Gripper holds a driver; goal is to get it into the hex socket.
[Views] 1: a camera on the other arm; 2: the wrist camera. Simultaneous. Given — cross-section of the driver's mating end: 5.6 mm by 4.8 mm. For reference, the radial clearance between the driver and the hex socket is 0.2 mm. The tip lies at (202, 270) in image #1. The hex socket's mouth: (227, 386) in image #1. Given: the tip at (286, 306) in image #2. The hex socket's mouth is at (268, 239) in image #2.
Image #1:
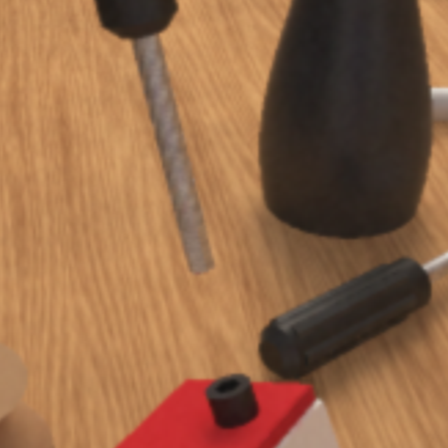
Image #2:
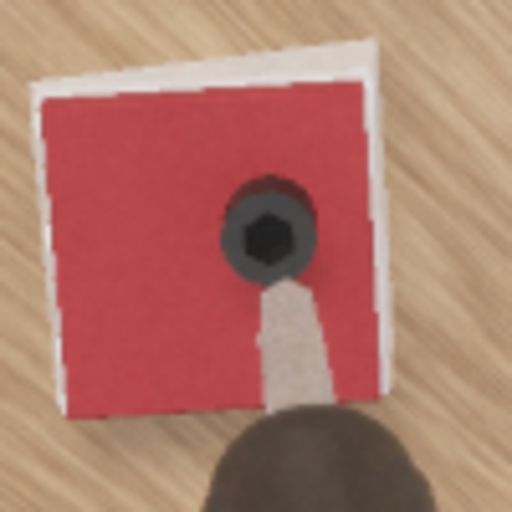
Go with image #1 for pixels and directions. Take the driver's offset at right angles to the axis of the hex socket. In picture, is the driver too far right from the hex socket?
Yes
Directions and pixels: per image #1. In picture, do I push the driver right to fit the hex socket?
No
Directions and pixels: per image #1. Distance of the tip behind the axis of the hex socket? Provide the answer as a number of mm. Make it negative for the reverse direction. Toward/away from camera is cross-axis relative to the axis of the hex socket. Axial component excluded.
-0.6
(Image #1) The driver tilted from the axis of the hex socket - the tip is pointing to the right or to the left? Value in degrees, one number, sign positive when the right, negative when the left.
-4
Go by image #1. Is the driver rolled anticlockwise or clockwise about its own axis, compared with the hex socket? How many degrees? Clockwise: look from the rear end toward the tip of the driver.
2° clockwise
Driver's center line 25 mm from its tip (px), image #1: (173, 154)
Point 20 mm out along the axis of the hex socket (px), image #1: (200, 305)
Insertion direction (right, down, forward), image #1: [0.26, 0.85, 0.46]
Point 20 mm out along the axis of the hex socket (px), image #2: (263, 297)
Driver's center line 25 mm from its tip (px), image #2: (298, 388)
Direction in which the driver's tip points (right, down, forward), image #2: [-0.10, -0.15, 0.98]
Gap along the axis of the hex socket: 27.6 mm
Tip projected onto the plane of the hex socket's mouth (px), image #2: (290, 225)
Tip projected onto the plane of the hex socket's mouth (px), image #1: (239, 383)
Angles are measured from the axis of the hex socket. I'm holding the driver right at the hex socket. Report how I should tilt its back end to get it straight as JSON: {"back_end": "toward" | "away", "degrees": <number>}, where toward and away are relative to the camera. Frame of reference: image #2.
{"back_end": "away", "degrees": 3}
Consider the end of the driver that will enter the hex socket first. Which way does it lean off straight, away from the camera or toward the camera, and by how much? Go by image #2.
Away from the camera, 3°
